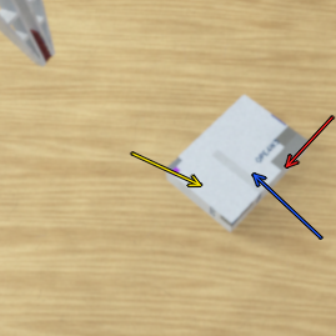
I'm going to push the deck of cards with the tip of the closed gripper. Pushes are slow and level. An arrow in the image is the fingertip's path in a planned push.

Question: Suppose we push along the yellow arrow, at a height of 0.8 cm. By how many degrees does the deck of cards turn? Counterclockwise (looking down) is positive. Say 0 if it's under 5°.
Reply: 22
